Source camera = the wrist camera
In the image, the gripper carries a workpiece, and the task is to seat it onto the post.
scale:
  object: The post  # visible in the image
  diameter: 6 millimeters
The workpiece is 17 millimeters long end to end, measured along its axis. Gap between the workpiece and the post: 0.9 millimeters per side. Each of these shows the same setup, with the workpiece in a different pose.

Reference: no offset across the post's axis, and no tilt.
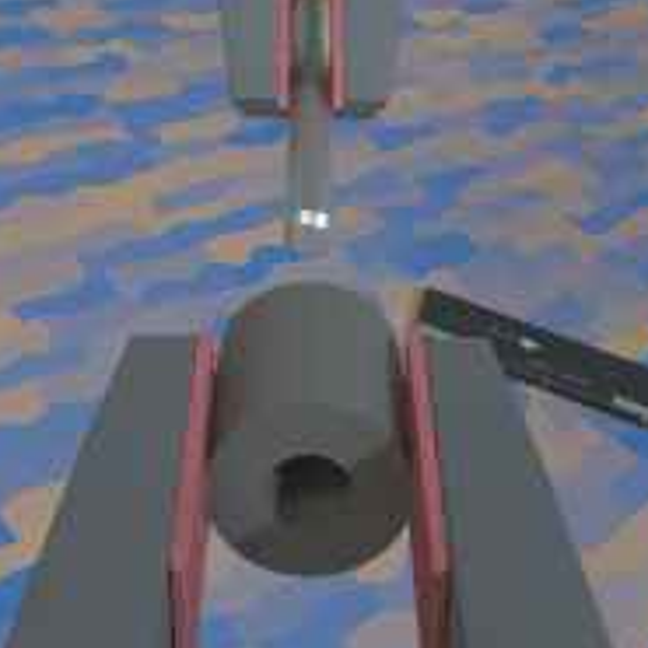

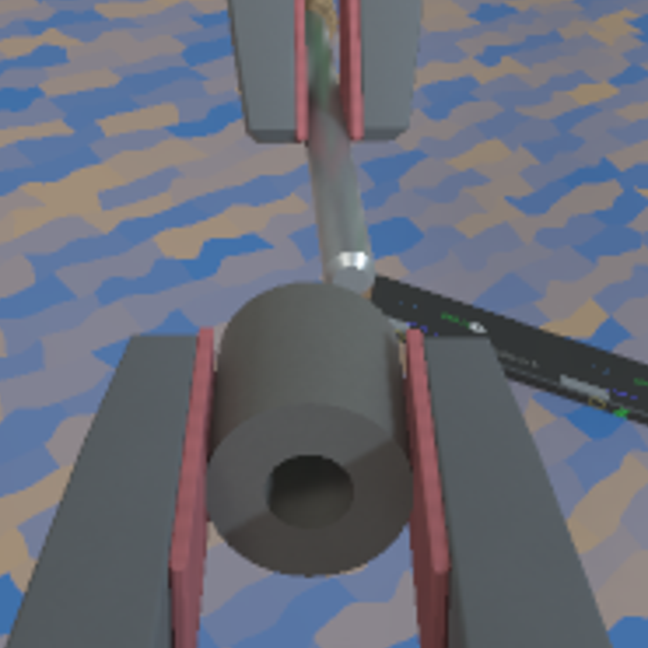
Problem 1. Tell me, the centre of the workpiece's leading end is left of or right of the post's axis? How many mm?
Left, 5.5 mm
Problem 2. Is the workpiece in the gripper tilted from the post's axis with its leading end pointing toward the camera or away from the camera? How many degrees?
Away, 2 degrees
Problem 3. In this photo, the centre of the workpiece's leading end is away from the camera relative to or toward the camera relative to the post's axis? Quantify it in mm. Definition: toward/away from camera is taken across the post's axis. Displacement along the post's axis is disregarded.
Toward, 4.6 mm
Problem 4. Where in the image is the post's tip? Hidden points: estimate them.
[350, 280]

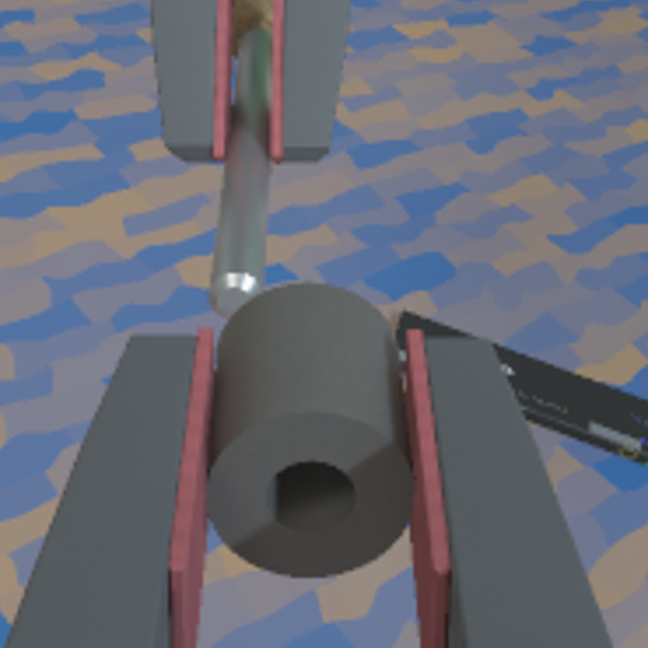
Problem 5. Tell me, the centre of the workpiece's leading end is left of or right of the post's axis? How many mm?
Right, 7.7 mm
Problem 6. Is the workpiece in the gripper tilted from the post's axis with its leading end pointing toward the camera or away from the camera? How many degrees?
Toward, 2 degrees
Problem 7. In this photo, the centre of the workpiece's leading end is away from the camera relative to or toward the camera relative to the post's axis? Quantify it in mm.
Toward, 2.7 mm
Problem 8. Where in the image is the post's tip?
[235, 303]
